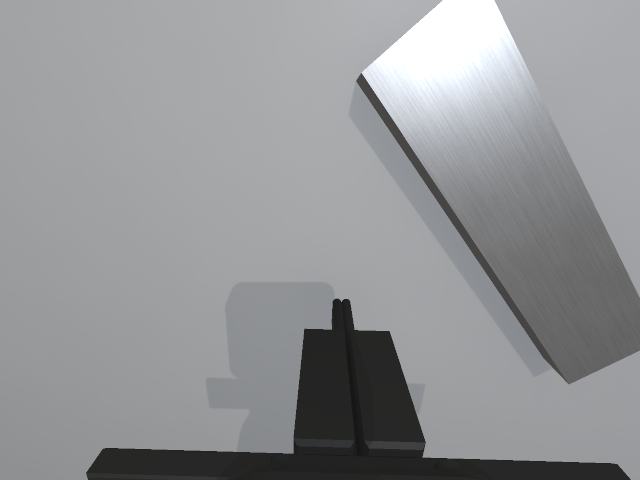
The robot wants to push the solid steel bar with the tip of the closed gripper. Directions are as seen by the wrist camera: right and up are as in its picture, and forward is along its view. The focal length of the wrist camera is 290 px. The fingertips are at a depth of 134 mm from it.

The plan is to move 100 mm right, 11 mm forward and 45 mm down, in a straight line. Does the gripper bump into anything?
No

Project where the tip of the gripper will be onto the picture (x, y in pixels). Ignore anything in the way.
(539, 396)

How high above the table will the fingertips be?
15 mm
